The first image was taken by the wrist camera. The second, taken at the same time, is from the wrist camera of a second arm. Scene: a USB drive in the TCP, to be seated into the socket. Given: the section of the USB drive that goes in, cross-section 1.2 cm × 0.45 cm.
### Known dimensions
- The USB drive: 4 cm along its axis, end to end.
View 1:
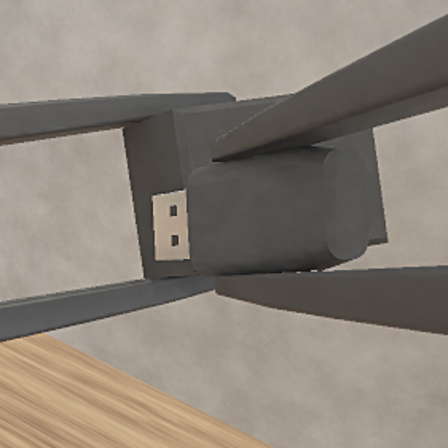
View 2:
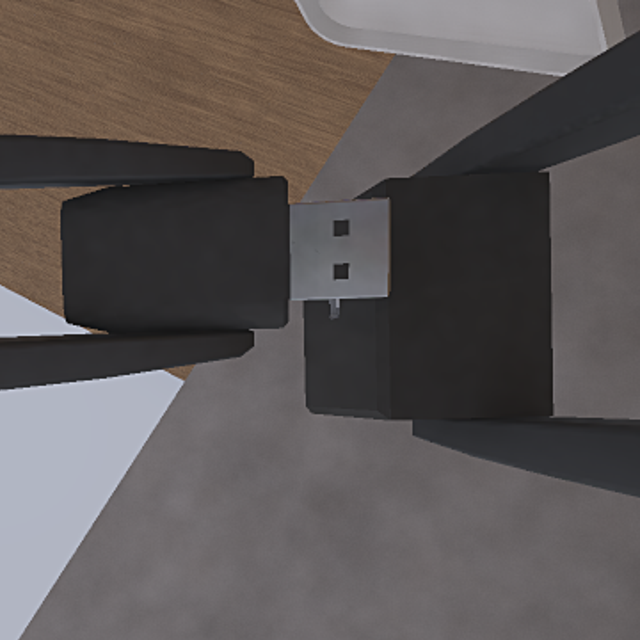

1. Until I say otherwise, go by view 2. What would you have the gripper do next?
Tilt the USB drive's rear end 11° toward the camera, pivoting on its tip. Turn it 6° counterclockwise, as seen from its rear end. Shift the USB drive 3.3 mm down in the image and 27.2 mm away from the camera. Then push it straight in.
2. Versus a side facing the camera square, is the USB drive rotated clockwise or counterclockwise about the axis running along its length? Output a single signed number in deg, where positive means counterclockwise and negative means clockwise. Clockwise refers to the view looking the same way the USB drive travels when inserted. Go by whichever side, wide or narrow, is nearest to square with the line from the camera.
1
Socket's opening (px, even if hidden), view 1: (292, 205)
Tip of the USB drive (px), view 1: (163, 228)
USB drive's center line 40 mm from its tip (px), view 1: (344, 204)
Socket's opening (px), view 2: (333, 274)
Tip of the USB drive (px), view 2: (388, 248)
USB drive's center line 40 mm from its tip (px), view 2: (69, 262)
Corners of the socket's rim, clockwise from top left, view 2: (328, 235), (337, 230), (339, 315), (330, 317)
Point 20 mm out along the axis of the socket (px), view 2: (198, 279)
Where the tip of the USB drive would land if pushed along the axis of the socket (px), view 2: (392, 247)
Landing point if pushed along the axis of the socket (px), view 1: (161, 228)
